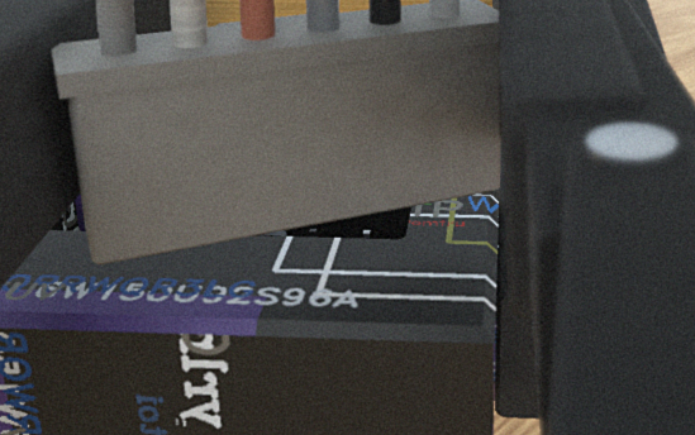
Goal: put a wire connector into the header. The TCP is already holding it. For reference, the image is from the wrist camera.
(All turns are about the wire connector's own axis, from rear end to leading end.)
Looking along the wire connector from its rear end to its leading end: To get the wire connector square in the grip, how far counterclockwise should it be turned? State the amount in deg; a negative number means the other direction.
-25.3
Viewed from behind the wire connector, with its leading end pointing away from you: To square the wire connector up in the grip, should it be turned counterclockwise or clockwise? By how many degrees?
clockwise, 25.3 degrees
